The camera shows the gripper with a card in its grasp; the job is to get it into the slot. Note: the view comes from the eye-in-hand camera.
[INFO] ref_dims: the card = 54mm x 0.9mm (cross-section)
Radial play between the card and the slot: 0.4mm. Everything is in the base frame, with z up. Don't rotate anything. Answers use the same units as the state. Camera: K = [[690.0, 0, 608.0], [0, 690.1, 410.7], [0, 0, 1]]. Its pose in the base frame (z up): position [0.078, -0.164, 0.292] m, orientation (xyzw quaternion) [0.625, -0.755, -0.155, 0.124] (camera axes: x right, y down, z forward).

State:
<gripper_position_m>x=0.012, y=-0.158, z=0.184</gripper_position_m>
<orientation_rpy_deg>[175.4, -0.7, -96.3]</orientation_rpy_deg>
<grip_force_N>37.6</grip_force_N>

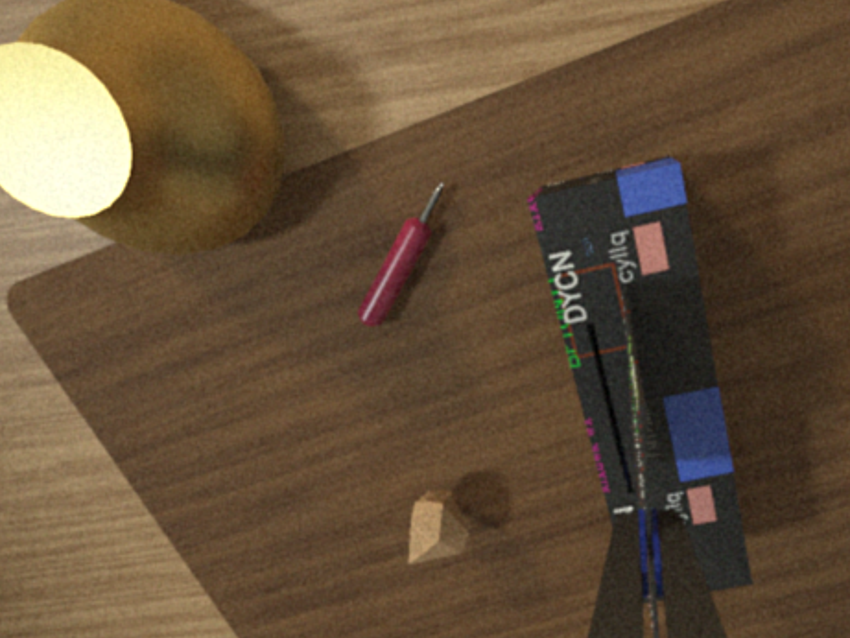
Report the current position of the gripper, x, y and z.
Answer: x=0.012, y=-0.158, z=0.184
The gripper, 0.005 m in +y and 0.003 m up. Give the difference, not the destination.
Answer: x=0.000, y=0.005, z=0.003
